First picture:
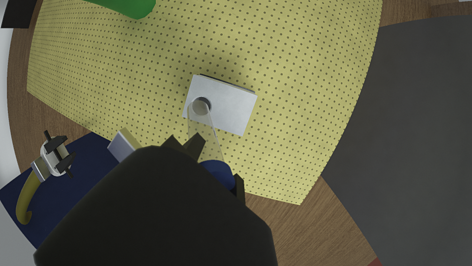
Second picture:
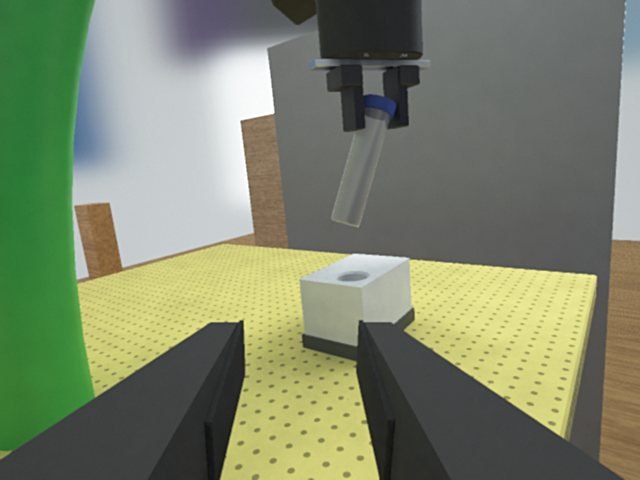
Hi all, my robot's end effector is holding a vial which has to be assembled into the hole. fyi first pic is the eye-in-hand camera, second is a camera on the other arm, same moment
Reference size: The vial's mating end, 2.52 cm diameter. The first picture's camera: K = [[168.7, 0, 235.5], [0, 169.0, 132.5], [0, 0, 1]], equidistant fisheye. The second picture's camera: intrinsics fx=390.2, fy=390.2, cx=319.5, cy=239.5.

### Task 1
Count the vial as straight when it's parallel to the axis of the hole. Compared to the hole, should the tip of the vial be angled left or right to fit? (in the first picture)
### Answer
Right.

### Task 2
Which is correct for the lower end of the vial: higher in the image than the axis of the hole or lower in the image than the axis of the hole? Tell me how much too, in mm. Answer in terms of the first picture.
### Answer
higher, 3.9 mm

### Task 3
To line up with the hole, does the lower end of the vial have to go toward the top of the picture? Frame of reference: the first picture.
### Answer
no
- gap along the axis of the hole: 45.6 mm
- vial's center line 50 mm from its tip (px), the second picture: (360, 167)

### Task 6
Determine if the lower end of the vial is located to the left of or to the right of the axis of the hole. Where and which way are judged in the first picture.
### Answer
right

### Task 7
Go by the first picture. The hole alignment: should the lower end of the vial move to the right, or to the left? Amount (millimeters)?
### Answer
left, 5.3 mm
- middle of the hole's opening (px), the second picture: (351, 276)
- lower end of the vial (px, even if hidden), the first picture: (197, 109)
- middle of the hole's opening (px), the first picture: (201, 106)

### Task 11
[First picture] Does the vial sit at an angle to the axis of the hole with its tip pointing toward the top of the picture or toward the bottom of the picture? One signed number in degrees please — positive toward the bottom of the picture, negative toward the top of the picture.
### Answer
-16.8

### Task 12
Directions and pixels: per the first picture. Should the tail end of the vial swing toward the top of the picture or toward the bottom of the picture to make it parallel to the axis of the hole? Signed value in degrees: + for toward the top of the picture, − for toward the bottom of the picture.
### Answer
16.8
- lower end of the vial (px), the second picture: (344, 223)
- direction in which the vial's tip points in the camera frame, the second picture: [-0.27, 0.96, 0.02]
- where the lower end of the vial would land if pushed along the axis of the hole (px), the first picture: (204, 103)
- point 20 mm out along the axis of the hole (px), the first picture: (198, 109)
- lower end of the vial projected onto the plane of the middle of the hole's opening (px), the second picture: (348, 274)
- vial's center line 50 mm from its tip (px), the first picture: (202, 135)
